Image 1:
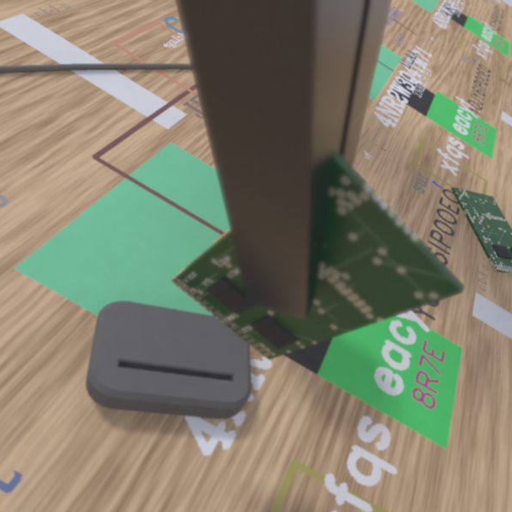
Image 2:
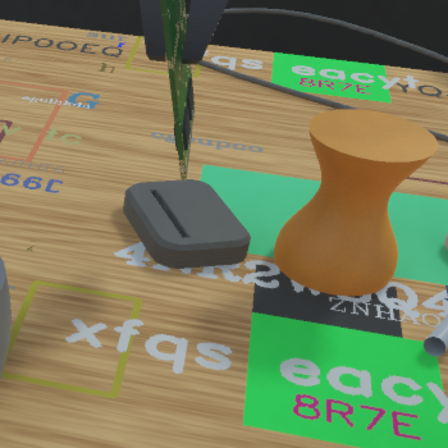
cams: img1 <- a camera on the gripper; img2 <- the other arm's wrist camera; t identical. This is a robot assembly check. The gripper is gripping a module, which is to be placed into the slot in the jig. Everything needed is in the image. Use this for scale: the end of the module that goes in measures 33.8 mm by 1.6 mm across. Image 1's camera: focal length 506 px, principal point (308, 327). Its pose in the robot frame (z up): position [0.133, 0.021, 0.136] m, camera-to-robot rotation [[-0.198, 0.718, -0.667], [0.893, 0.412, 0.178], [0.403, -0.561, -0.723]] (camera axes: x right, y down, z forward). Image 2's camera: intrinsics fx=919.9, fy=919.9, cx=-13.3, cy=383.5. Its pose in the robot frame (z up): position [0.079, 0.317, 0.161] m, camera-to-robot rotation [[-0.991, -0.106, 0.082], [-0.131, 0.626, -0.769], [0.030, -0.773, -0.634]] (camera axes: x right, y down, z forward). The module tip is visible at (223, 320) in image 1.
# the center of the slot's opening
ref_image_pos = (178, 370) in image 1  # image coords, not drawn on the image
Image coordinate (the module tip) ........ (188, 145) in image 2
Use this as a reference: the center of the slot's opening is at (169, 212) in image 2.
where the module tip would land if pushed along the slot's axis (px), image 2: (174, 220)
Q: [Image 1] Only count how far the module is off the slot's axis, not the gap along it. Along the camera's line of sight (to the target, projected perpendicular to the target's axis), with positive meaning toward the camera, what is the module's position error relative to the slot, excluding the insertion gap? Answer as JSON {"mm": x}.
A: {"mm": -1.9}
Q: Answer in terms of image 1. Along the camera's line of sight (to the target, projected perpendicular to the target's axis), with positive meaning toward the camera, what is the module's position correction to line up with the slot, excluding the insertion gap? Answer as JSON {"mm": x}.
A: {"mm": 1.9}
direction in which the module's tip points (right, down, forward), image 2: [0.25, 0.57, 0.78]
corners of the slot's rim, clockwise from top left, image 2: (150, 190), (155, 189), (188, 236), (183, 237)
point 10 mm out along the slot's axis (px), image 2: (173, 186)
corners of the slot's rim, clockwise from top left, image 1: (119, 359), (233, 374), (233, 380), (118, 366)
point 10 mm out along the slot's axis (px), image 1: (186, 353)
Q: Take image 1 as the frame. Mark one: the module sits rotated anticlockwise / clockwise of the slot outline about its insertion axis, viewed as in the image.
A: clockwise
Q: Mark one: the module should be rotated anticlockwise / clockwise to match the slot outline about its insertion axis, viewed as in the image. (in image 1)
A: anticlockwise
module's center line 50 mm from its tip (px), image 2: (174, 11)
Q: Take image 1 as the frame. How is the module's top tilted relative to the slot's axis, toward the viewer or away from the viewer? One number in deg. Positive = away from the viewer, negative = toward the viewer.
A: -14.8
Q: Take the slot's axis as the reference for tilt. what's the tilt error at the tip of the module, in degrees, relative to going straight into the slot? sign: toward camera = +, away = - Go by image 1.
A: -14.8°
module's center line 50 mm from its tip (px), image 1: (340, 256)
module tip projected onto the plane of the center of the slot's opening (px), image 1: (197, 372)
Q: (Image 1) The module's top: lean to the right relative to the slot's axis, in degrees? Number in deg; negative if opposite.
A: 16.3
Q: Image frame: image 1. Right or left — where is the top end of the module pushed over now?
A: It is pushed over to the right.
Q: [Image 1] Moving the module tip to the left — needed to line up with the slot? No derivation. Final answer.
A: yes
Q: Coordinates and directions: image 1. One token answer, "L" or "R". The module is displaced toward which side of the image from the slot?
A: R
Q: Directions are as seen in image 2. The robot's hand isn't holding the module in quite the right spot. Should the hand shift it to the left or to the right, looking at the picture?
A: It should shift it to the left.
